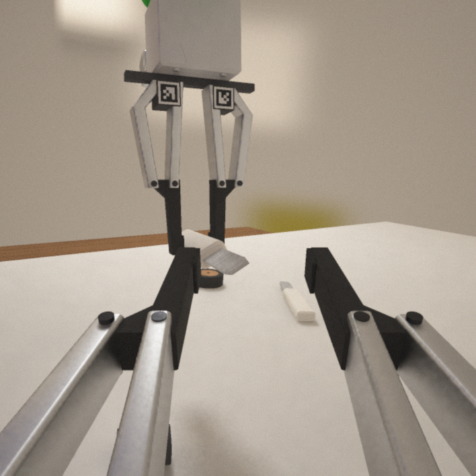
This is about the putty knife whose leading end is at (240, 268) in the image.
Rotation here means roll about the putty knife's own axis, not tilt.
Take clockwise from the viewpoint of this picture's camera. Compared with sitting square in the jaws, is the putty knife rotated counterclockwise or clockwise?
Counterclockwise
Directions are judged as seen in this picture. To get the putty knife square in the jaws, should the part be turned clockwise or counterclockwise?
Clockwise
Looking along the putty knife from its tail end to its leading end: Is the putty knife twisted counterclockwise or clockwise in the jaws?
Clockwise
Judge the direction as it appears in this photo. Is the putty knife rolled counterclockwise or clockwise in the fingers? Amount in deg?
Counterclockwise, 28°
